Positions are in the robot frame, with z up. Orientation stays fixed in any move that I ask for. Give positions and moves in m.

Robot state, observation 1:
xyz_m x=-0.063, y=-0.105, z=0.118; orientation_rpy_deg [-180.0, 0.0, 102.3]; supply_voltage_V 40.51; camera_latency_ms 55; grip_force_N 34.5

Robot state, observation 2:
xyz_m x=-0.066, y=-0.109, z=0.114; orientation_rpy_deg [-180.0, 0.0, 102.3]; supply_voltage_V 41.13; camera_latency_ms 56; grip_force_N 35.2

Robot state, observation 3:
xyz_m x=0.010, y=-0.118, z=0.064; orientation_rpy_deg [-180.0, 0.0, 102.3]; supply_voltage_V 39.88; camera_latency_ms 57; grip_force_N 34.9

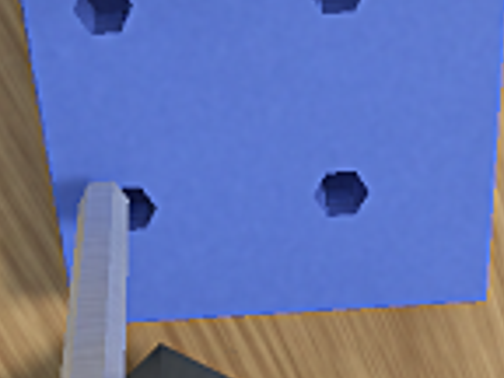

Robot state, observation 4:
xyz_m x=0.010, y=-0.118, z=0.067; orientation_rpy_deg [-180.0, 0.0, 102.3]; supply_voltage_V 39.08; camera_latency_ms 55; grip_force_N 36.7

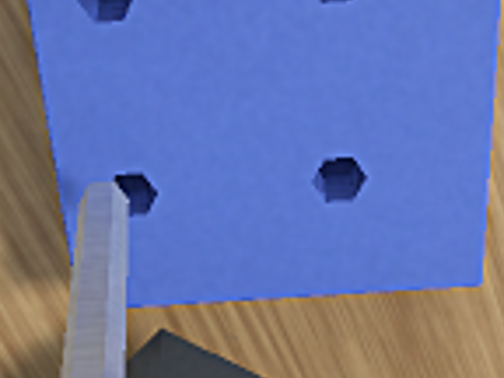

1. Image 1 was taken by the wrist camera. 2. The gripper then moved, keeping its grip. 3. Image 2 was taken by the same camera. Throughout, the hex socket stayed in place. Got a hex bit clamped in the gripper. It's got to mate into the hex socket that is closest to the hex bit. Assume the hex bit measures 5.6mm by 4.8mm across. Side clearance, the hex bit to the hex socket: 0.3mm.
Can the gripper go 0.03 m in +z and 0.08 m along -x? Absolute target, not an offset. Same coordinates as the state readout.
x=-0.070, y=-0.118, z=0.097

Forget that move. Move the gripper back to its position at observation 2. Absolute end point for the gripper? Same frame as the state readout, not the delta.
x=-0.066, y=-0.109, z=0.114
